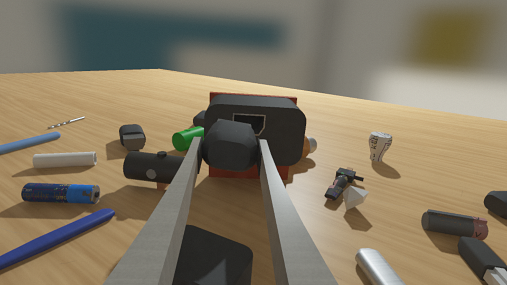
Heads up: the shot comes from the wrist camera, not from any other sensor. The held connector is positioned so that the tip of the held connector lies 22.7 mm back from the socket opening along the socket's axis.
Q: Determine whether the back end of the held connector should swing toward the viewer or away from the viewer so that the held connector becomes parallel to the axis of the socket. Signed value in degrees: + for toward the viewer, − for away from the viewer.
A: -5.4
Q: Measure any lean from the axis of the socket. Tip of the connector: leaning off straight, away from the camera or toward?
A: Away
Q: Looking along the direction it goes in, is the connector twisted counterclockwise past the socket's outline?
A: No.
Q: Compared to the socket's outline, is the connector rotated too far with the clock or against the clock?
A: with
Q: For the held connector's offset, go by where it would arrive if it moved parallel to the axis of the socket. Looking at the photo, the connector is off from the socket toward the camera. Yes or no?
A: Yes
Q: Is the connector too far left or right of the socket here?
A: left
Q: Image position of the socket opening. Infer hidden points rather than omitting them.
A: (248, 124)
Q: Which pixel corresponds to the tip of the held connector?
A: (233, 131)
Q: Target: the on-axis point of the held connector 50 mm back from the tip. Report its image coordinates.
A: (229, 151)
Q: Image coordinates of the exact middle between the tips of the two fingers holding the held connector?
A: (230, 148)
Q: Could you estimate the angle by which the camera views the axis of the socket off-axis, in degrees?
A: 15.8 degrees
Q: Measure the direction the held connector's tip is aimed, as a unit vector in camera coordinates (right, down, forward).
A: [-0.04, -0.26, 0.97]
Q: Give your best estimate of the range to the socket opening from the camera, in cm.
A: 20.7 cm
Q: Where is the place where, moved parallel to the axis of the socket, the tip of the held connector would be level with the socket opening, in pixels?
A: (233, 122)
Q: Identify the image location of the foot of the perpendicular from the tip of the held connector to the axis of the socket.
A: (249, 133)
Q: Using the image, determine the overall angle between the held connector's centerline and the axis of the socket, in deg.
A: 5.4 degrees
